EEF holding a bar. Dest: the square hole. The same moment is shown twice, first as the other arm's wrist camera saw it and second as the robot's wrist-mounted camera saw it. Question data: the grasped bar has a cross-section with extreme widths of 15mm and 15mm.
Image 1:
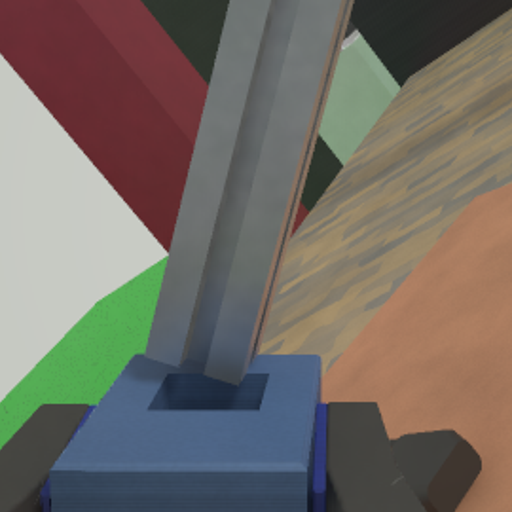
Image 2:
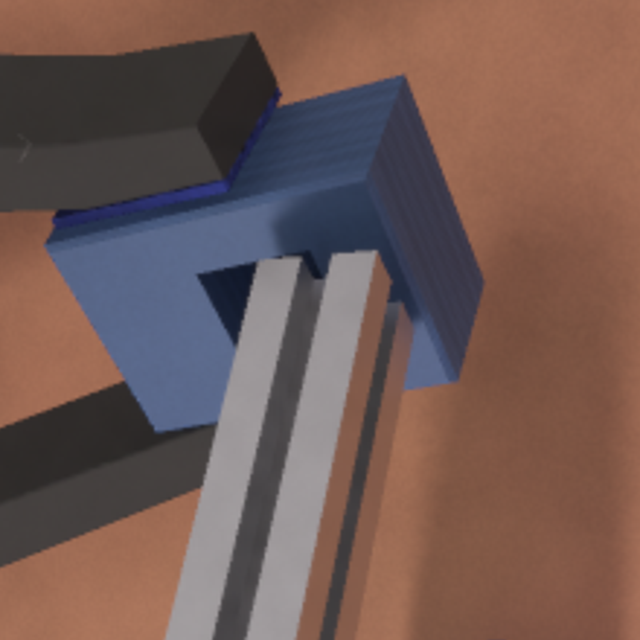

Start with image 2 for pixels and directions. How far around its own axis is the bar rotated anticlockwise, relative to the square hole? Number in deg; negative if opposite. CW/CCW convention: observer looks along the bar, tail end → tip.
-6

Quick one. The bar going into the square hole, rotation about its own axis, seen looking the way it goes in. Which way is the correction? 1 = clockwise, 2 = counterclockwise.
2

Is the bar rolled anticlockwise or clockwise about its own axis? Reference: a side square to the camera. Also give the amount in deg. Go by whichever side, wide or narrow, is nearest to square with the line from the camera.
Anticlockwise, 27°

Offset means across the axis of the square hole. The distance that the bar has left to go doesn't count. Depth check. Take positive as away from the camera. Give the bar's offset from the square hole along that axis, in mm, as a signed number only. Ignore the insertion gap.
-8.4

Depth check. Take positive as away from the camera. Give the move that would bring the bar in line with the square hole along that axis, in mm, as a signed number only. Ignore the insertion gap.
+8.4

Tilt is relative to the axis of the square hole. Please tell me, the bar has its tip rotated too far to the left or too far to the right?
Too far to the left.

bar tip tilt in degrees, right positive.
-7

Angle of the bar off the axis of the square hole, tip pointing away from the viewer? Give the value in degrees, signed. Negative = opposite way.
-14

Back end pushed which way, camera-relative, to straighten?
Toward the camera.
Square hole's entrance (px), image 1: [211, 391]
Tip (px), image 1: [204, 354]
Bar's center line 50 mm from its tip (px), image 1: [283, 44]
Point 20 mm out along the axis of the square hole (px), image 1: [208, 258]
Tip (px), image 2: [338, 295]
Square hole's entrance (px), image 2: [277, 313]
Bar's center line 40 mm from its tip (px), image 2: [274, 588]
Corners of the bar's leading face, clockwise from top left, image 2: [258, 260], [376, 250], [414, 329], [303, 336]
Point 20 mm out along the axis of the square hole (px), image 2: [236, 418]
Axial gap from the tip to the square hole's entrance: 2.5 mm
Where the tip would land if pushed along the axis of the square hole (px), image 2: [342, 282]
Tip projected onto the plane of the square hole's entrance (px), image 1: [204, 369]

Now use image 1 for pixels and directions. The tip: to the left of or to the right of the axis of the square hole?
Left

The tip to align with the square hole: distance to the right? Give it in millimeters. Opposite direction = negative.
0.9
